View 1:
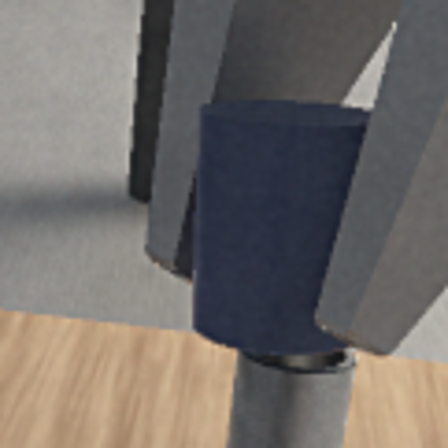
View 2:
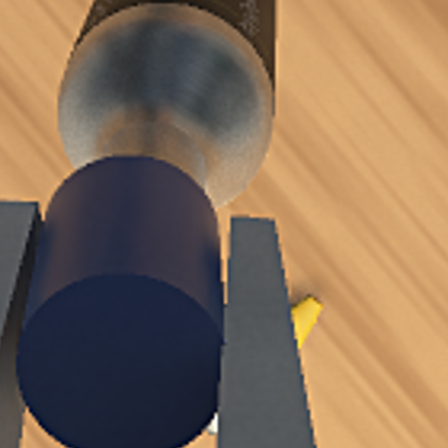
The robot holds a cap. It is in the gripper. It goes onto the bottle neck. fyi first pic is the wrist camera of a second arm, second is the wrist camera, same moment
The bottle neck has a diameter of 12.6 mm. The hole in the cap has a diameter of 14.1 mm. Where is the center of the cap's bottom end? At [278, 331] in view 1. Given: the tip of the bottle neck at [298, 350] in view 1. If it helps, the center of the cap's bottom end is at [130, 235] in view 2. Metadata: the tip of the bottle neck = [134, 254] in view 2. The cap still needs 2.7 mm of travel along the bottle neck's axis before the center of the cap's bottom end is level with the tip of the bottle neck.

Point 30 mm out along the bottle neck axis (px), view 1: [342, 36]
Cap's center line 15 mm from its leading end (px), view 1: [288, 175]
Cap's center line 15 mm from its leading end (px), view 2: [124, 327]
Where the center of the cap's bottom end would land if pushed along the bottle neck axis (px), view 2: [133, 221]
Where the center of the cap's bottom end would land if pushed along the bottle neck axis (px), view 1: [275, 356]
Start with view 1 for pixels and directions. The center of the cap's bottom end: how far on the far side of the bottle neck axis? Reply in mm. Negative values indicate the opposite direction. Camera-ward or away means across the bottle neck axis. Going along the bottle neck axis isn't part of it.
-3.0
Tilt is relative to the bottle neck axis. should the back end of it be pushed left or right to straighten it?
right
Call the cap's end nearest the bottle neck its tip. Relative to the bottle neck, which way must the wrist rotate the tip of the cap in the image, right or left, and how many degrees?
Left, 4 degrees
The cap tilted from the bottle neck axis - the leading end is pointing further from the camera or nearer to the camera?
Nearer
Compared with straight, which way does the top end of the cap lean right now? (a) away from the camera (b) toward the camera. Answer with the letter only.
a
